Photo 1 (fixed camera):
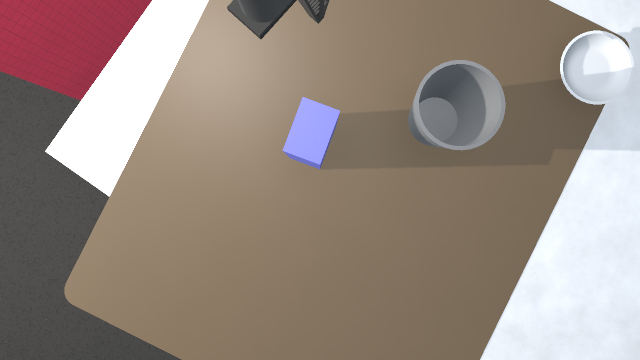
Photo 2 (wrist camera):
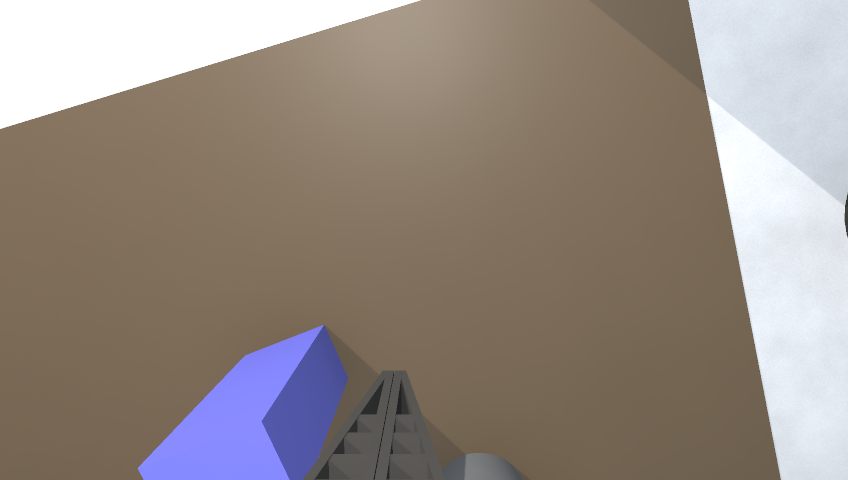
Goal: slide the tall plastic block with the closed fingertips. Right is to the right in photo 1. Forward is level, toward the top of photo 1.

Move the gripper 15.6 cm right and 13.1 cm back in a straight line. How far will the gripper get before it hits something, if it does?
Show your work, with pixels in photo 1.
Path of the gripper's tip: (316, 16) to (520, 187)
Height above the table: 13.8 cm to 13.8 cm
Nothing is in the way.
Answer: All the way
